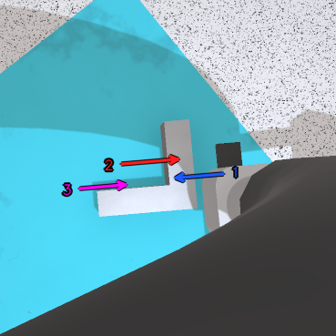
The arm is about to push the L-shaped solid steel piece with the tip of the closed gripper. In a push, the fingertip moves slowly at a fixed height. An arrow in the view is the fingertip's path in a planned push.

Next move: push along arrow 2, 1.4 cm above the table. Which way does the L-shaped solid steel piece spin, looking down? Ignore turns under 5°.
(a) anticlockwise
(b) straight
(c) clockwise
c
